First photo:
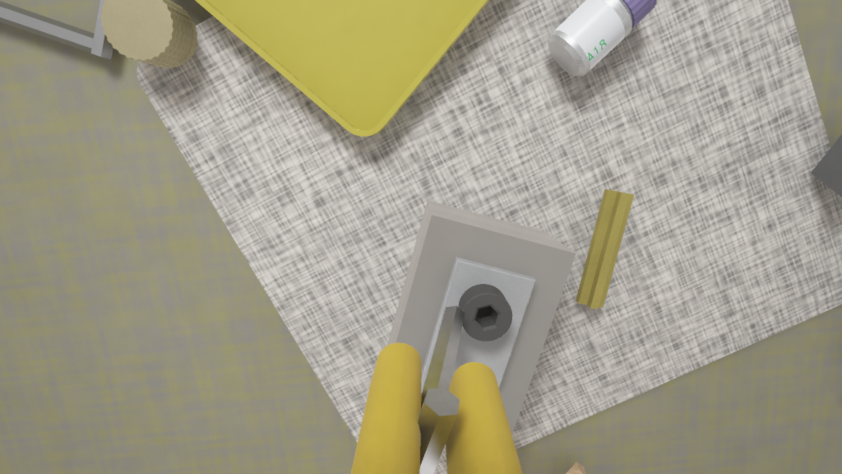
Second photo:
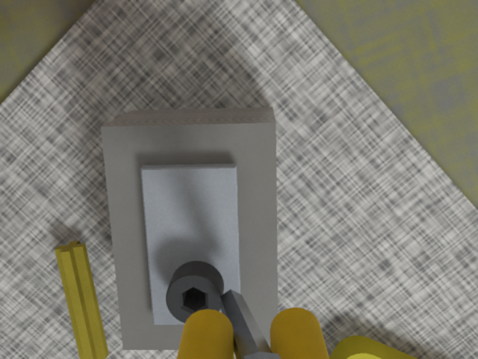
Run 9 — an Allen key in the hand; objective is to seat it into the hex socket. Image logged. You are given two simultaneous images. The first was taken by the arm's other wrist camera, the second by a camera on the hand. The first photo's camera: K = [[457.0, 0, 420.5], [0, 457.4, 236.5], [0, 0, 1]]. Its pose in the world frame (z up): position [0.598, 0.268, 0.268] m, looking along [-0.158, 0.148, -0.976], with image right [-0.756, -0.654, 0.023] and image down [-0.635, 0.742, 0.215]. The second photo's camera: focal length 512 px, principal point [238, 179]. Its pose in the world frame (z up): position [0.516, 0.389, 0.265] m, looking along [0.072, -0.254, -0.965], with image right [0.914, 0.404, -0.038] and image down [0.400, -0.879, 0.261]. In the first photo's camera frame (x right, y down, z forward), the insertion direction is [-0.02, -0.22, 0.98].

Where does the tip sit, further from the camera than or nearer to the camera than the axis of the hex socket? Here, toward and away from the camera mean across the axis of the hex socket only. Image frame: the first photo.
nearer
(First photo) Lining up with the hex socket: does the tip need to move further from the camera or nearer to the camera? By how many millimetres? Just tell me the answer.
6.7 mm further
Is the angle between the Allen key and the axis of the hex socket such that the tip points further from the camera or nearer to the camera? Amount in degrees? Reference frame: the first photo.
7 degrees nearer
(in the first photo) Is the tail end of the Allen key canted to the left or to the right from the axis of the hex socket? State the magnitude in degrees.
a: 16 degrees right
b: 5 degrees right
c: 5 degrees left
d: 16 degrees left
d
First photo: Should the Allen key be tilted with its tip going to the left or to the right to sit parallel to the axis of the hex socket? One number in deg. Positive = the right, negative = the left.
-16
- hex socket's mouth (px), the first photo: [487, 317]
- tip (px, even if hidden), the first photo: [454, 314]
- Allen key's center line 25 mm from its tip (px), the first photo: [443, 356]
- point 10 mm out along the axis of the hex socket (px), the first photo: [491, 328]
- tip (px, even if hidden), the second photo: [231, 301]
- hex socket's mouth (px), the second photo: [193, 300]
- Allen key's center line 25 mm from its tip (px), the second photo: [239, 321]
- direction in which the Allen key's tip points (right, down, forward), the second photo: [-0.11, 0.00, 0.99]
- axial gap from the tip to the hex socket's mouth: 2.5 mm
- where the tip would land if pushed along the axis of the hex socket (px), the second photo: [231, 297]
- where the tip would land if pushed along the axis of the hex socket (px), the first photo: [453, 311]
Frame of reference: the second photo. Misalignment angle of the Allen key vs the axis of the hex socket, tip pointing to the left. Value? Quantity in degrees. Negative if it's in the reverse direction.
6
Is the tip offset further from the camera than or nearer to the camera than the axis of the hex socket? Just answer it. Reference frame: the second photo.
nearer
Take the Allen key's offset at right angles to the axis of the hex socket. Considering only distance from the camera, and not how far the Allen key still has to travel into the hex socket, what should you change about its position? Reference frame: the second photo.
Move it farther from the camera
